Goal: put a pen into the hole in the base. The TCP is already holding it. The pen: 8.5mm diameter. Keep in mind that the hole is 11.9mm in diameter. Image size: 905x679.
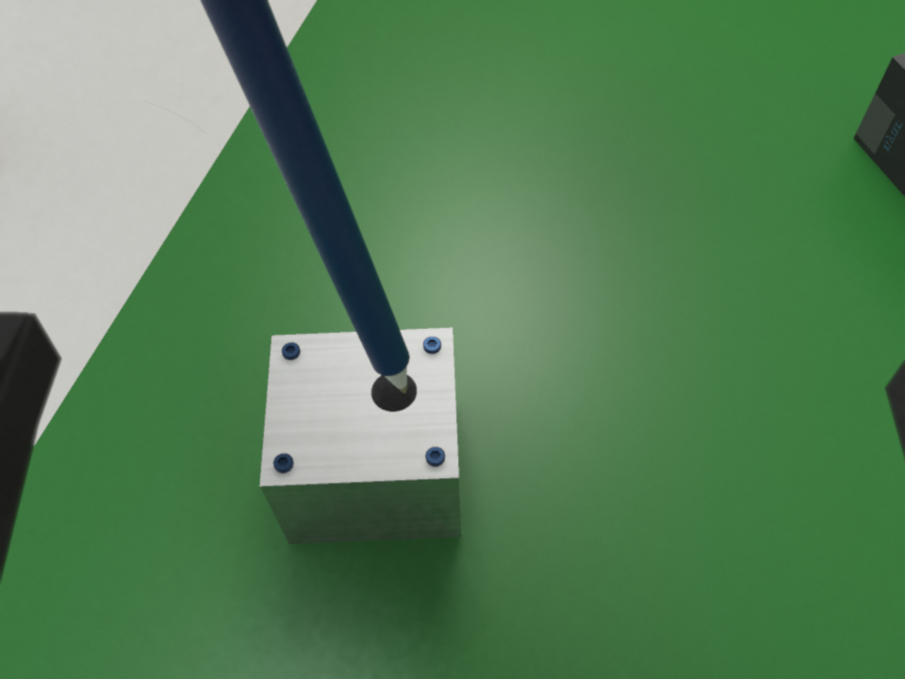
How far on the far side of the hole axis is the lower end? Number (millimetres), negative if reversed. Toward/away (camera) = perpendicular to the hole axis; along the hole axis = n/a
-12.6
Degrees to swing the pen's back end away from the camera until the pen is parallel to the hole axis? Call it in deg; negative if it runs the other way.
-3.5
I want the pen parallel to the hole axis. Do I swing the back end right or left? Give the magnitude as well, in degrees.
8.5° right
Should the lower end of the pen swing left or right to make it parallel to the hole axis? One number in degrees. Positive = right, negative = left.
-8.5
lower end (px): [404, 391]
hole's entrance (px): [394, 391]
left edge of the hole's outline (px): [371, 394]
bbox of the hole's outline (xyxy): [371, 371, 417, 412]
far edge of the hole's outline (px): [391, 371]
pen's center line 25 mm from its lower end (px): [377, 330]
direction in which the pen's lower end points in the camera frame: [0.18, 0.55, 0.81]
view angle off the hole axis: 29.3°
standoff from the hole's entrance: 21.7 mm
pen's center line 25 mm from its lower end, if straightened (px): [396, 332]
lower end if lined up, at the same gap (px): [387, 346]
